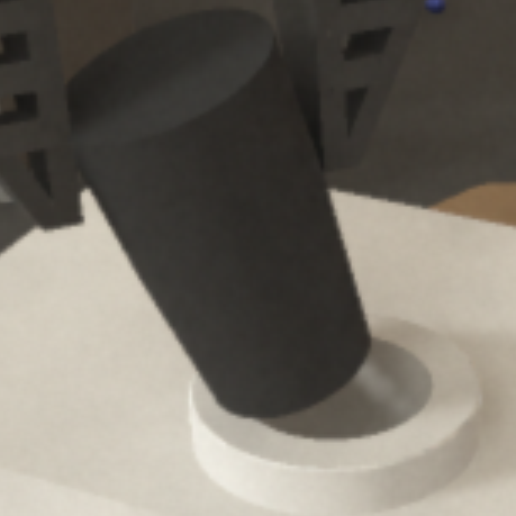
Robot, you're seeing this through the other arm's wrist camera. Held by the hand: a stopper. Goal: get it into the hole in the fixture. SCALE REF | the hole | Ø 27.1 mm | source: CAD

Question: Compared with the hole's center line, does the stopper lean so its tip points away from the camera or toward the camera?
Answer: Away

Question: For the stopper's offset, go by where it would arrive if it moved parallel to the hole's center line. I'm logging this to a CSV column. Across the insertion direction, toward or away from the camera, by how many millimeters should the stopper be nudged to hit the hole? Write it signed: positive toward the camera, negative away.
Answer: -2.4

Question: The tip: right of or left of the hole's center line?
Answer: Left

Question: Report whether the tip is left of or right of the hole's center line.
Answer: Left

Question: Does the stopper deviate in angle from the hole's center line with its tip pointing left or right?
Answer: Right

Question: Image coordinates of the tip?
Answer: [290, 361]

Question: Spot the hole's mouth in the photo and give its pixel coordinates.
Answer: [335, 384]

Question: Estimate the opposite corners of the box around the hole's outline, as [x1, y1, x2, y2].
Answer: [238, 334, 432, 440]

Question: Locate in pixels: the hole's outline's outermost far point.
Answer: [332, 334]

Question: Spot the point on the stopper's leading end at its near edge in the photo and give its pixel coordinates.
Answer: [294, 413]

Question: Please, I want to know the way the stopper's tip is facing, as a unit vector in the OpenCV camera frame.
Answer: [0.32, 0.68, 0.67]

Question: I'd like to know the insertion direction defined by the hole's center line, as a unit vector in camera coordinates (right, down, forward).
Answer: [0.02, 0.77, 0.63]

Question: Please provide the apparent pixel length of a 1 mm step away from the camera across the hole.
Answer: 3.9

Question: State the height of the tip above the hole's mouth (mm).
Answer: 5.5 mm

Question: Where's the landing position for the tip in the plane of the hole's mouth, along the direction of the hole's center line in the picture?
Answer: [292, 395]

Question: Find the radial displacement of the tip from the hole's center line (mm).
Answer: 6.4 mm
